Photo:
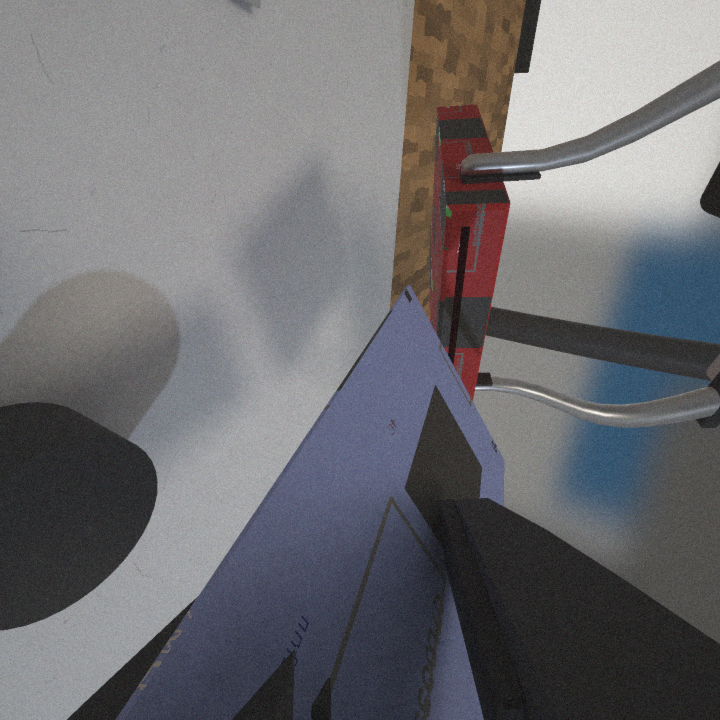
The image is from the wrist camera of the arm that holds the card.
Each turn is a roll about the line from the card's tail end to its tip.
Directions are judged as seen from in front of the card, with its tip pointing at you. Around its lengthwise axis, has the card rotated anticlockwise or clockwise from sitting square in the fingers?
Clockwise
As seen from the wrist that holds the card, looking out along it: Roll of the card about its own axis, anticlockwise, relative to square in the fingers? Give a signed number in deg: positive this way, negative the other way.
+25.9
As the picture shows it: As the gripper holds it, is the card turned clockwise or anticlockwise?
Anticlockwise
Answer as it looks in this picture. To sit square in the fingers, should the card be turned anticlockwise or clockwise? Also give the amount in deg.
25.9° clockwise
